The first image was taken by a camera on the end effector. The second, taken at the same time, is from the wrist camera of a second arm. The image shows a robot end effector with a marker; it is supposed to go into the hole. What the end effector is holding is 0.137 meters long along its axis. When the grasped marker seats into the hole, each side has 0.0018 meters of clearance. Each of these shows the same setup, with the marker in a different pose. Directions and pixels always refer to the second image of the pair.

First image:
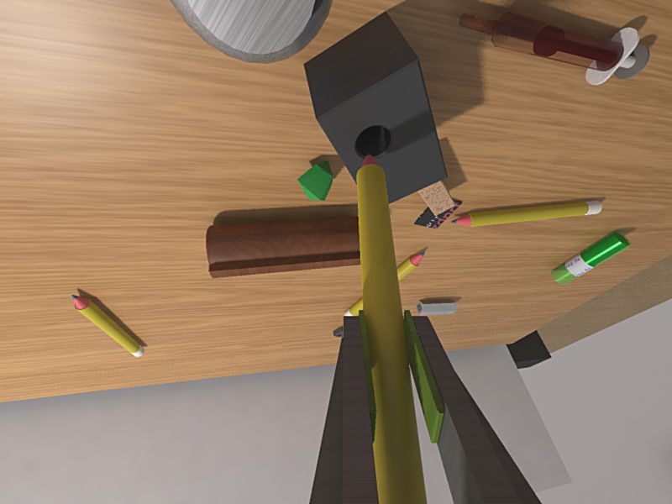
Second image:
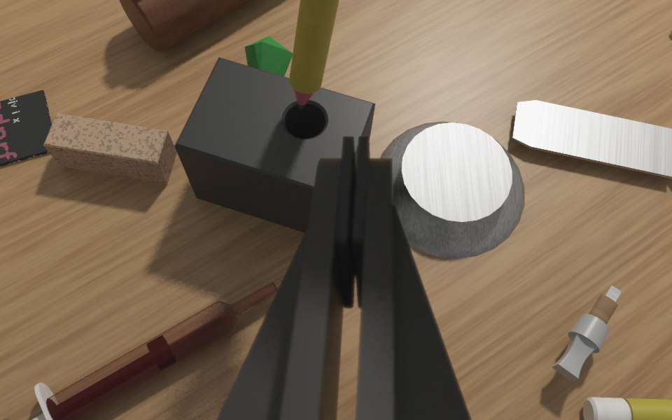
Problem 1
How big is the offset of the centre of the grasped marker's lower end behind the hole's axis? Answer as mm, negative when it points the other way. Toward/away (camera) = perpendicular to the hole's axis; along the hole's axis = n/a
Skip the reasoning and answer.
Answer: 4.7

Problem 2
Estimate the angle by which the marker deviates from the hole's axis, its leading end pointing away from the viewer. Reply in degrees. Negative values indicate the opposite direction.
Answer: -6

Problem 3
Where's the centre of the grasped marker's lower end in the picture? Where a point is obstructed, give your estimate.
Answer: (300,108)

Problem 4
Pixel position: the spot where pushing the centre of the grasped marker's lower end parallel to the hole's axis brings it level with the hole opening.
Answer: (300,108)

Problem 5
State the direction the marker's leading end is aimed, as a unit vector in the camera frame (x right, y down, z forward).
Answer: [-0.16, 0.49, 0.86]

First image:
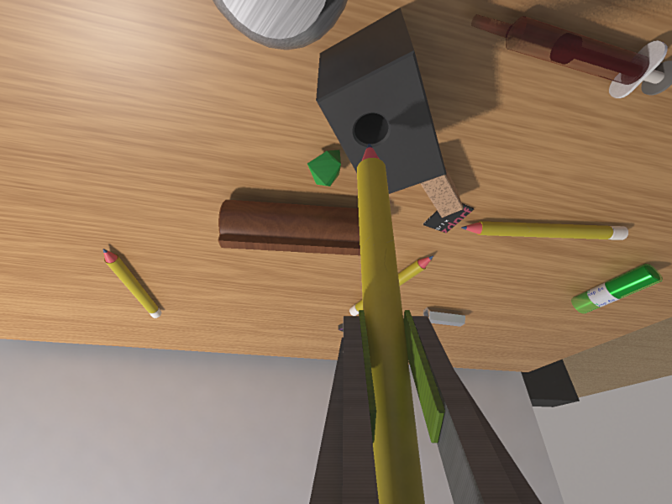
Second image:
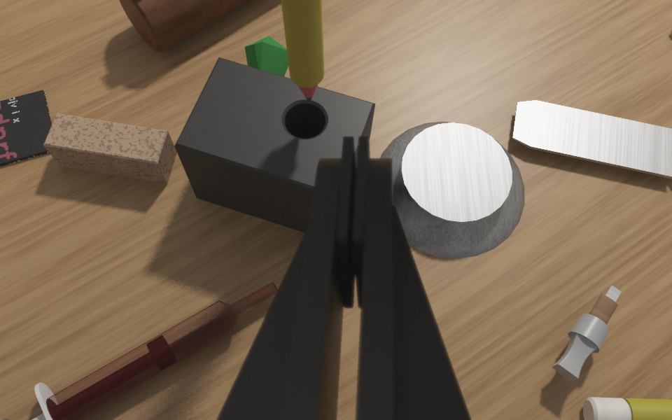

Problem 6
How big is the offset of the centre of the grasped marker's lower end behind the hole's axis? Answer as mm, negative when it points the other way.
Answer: 0.8

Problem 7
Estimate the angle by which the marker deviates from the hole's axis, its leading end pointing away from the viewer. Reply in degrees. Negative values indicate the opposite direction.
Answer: -2

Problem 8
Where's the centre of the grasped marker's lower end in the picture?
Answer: (309,100)

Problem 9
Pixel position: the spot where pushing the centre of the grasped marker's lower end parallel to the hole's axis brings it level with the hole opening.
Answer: (309,117)

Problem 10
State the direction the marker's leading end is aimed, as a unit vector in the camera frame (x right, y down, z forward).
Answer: [0.01, 0.43, 0.90]

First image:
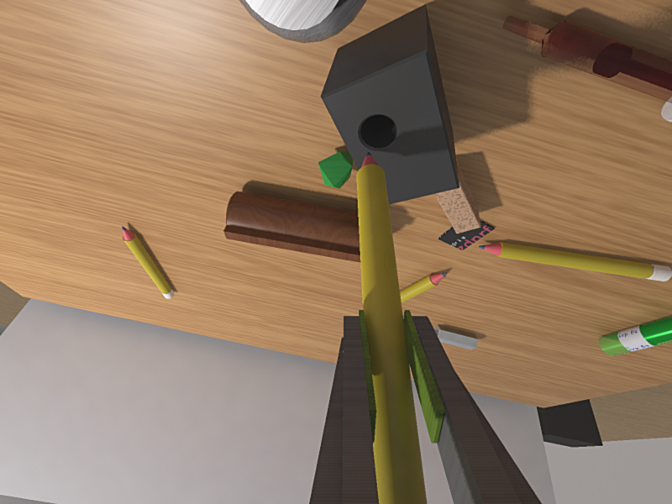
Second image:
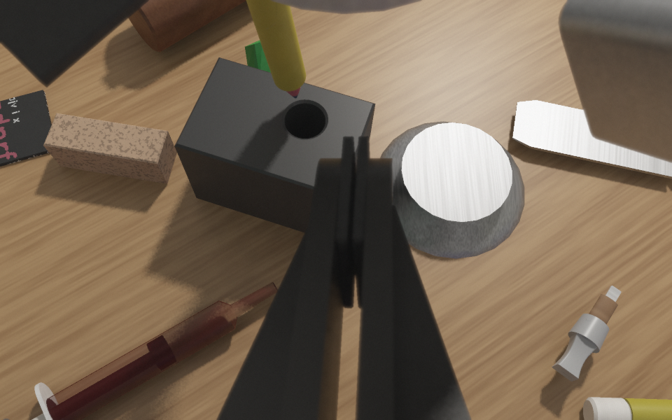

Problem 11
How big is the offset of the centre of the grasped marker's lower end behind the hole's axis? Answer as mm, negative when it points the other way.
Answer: 8.2

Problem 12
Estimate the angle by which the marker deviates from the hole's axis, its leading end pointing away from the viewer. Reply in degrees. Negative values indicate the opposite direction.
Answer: 5

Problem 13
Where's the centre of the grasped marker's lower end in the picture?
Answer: (295,97)

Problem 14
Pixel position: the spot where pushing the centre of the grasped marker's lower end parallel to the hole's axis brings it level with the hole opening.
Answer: (295,100)

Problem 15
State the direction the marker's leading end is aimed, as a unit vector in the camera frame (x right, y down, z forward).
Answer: [0.08, 0.30, 0.95]

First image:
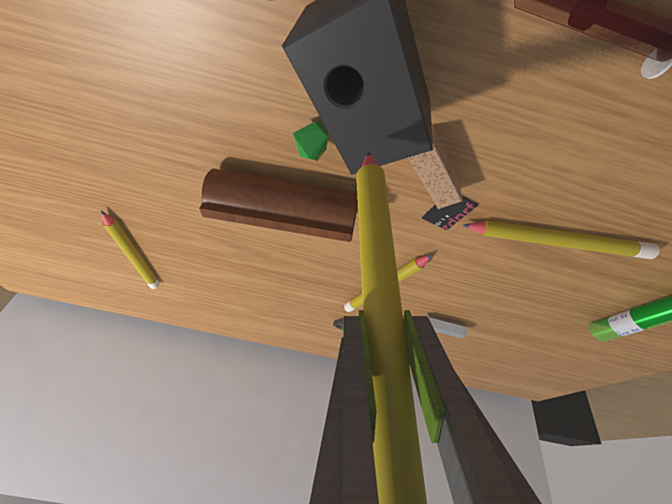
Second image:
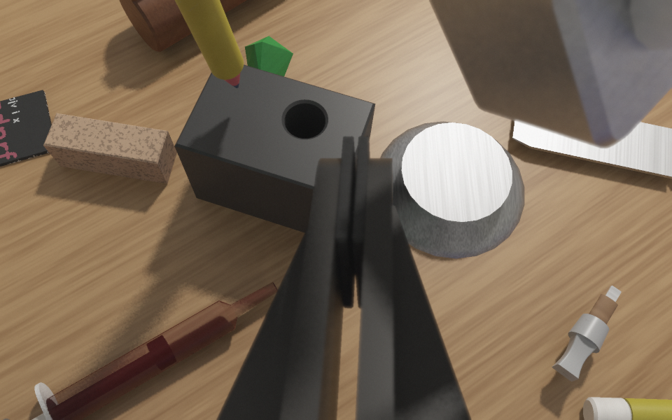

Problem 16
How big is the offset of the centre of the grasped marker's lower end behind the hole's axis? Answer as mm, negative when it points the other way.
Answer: 10.1

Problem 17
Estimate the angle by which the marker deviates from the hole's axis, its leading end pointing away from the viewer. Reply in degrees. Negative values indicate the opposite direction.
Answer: 4

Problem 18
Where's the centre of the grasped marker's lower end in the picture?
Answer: (237,86)

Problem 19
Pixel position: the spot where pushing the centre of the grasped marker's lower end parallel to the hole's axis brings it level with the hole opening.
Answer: (240,102)

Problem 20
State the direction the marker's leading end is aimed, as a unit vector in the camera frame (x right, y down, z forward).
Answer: [0.07, 0.31, 0.95]

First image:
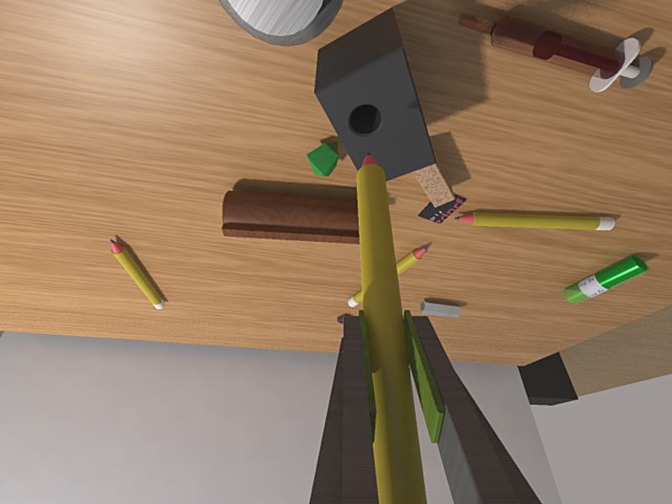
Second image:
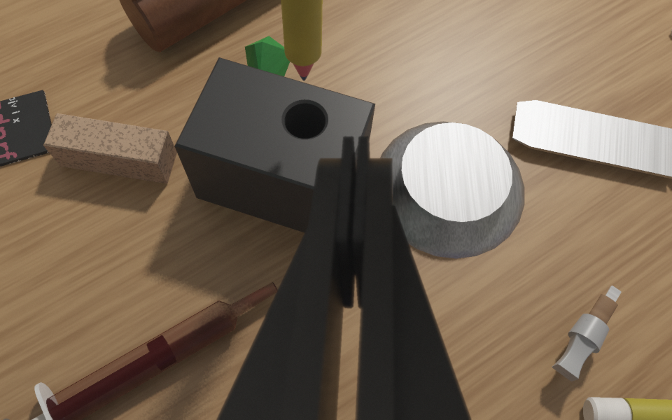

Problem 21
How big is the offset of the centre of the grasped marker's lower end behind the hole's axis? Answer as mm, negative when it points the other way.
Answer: 0.0

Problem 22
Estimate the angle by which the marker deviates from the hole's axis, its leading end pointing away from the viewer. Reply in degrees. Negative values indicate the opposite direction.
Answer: 0

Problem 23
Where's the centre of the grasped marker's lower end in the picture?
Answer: (303,79)

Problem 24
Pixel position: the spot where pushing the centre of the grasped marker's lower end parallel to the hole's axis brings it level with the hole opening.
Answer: (305,119)

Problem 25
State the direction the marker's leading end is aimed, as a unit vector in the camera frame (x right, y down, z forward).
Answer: [-0.03, 0.40, 0.92]
